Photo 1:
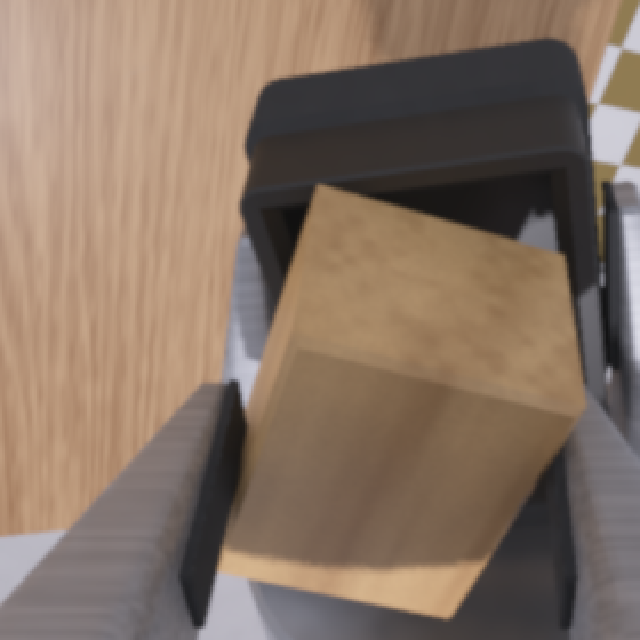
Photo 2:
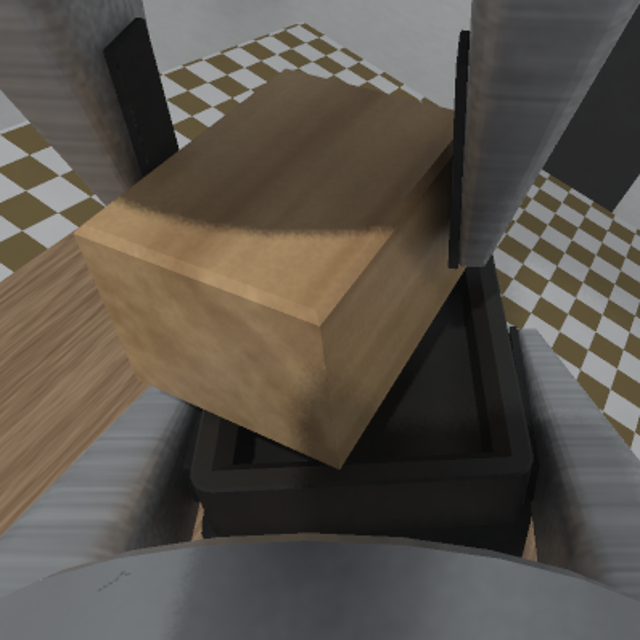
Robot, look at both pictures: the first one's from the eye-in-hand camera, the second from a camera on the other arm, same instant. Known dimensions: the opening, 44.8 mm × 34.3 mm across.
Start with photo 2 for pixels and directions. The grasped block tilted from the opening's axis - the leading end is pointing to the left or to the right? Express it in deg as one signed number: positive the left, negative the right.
0

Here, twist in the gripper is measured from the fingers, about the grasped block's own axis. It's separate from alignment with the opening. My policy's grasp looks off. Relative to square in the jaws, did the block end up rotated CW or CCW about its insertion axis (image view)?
CW

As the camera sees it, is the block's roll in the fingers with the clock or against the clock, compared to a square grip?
with the clock

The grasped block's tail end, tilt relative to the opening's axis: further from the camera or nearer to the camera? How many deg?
0°

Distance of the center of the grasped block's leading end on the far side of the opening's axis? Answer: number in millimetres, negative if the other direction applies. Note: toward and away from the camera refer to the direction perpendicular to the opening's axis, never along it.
2

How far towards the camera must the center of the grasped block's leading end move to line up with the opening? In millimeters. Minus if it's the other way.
2

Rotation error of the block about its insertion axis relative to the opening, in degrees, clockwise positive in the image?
+29
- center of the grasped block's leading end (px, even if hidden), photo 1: (392, 335)
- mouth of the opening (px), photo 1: (442, 333)
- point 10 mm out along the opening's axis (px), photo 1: (442, 385)
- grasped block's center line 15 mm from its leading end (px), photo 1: (387, 415)
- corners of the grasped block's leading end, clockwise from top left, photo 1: (324, 188), (553, 254), (446, 452), (252, 406)
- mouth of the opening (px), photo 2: (363, 322)
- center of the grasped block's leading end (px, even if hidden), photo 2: (318, 319)
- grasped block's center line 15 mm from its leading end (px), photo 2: (308, 245)
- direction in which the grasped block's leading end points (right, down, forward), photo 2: [0.00, 0.73, 0.69]
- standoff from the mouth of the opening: 0 mm
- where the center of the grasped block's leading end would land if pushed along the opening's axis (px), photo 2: (318, 319)
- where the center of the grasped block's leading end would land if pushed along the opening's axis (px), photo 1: (392, 334)
